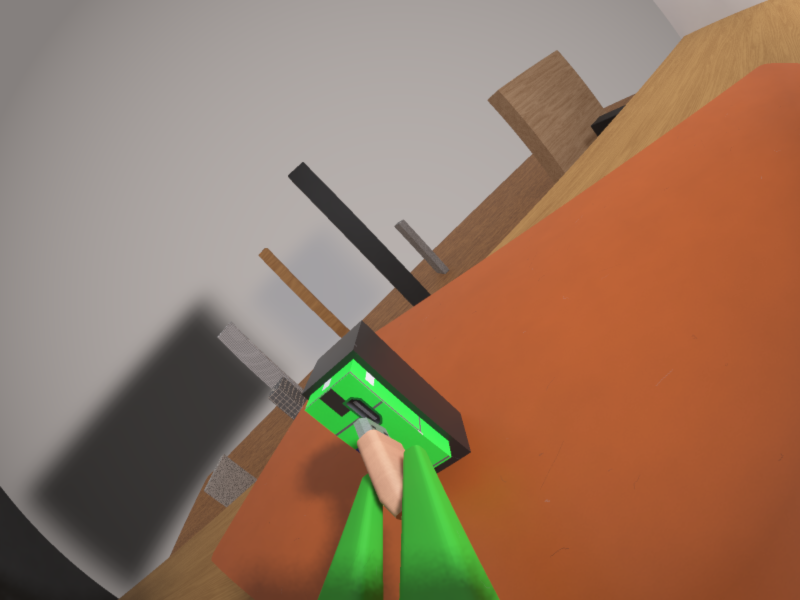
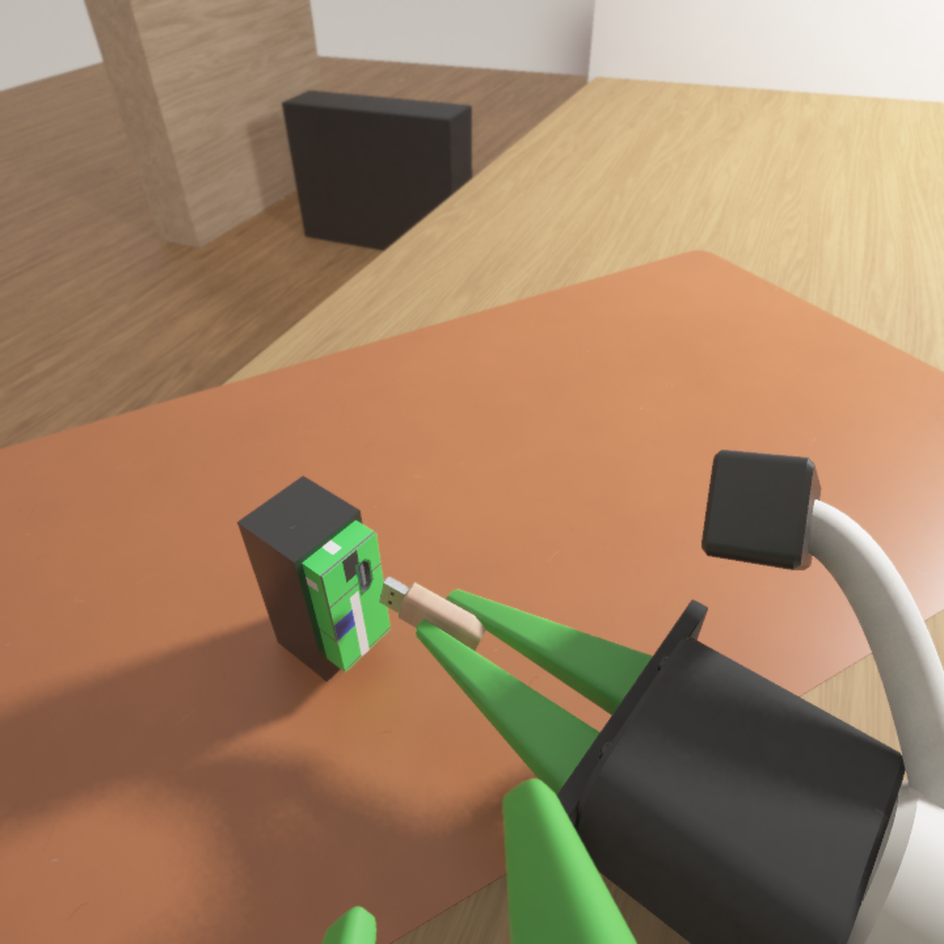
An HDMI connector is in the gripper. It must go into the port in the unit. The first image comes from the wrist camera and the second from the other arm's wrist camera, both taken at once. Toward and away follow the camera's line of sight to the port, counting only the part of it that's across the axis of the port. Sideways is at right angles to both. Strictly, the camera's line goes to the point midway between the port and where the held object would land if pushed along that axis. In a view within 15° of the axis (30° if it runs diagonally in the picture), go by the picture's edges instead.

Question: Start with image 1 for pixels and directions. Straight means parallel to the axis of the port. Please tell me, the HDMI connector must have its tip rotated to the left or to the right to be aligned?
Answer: To the right.

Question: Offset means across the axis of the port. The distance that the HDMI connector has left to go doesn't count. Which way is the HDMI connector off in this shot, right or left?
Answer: It's off to the right.
